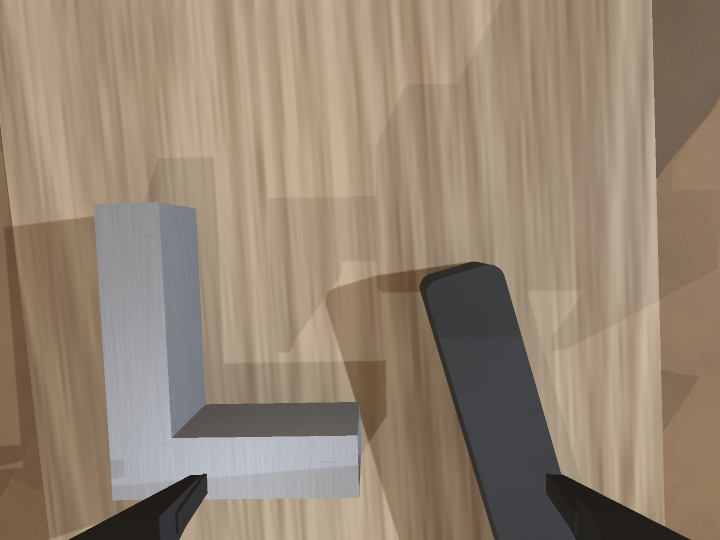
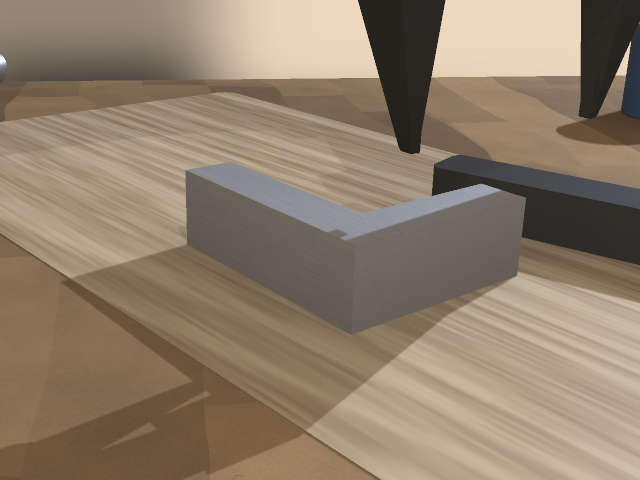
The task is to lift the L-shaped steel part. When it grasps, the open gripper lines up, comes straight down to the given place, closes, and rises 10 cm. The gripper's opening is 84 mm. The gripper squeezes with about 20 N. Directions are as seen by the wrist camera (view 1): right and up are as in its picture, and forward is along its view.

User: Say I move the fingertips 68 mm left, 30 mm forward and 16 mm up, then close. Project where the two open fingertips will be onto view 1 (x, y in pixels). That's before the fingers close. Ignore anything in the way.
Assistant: [26, 386] and [288, 384]

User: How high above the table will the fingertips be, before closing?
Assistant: 15 mm

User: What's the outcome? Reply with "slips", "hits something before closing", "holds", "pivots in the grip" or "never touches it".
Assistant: holds

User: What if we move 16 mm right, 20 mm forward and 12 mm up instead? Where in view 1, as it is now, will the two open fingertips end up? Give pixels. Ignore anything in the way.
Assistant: [285, 409] and [572, 408]
